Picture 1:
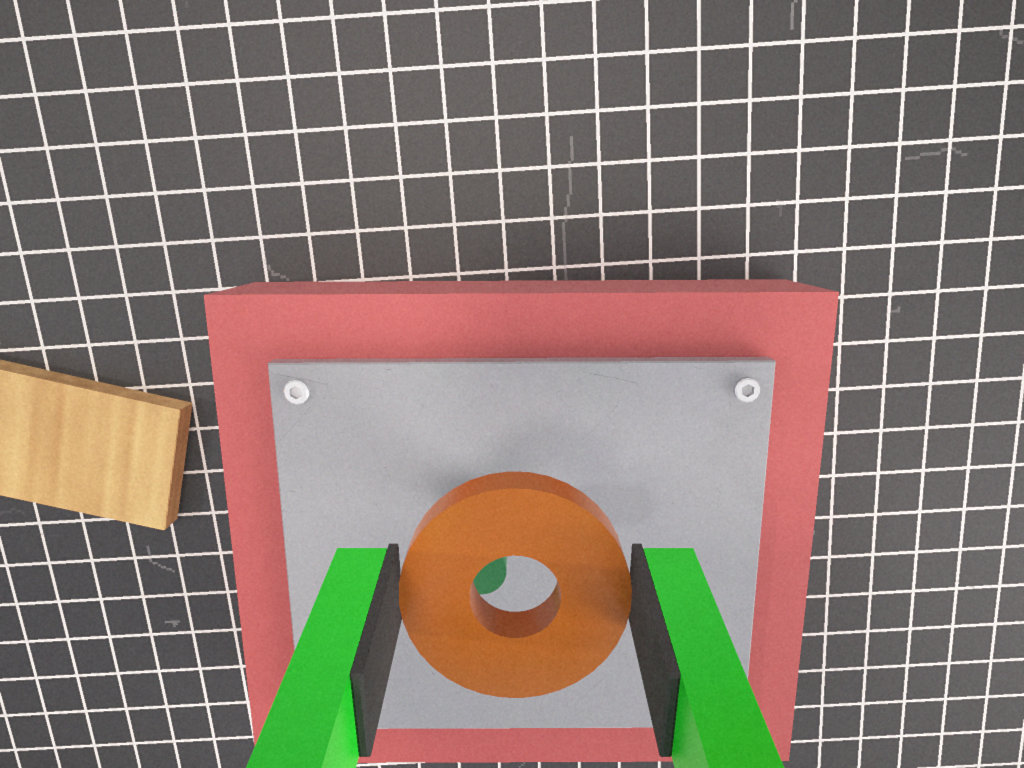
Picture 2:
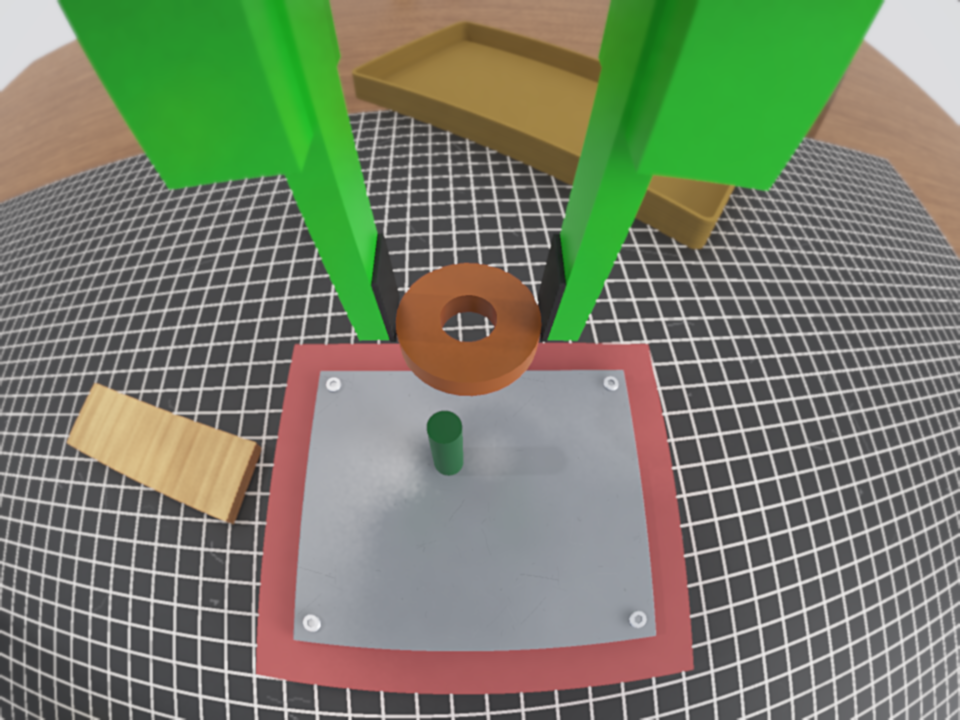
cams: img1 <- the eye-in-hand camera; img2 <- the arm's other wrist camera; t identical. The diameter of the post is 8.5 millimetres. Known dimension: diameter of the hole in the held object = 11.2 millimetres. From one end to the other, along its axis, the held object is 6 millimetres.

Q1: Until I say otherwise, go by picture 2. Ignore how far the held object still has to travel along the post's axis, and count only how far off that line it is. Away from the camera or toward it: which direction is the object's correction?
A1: Toward the camera.
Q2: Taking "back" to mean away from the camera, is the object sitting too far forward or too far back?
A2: too far back
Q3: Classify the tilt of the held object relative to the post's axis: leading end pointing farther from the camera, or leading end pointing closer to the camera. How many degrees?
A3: 0°
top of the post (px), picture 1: (480, 571)
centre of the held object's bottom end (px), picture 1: (515, 573)
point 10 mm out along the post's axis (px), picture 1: (477, 604)
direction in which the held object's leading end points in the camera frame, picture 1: [0.00, -0.24, 0.97]
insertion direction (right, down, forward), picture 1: [0.00, -0.24, 0.97]
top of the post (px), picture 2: (444, 426)
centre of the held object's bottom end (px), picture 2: (468, 334)
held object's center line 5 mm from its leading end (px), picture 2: (468, 320)
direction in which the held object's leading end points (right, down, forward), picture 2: [-0.01, 0.51, 0.86]
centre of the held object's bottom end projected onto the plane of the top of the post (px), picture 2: (468, 382)
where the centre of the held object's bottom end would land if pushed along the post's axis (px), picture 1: (515, 505)
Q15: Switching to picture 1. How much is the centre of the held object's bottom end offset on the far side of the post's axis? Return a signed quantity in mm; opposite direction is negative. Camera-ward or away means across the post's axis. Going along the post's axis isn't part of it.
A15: -11.9
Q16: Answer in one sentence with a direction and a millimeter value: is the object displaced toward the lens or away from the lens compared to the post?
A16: It is displaced 11.9 mm toward the lens.
